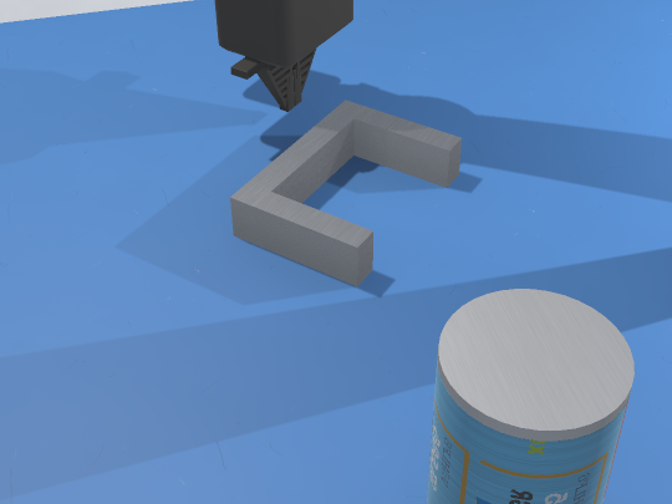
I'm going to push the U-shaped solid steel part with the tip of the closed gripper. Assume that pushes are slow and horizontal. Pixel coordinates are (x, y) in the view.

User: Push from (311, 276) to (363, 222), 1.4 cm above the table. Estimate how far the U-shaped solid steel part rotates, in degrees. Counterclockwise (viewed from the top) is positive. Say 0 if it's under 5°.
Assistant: 18
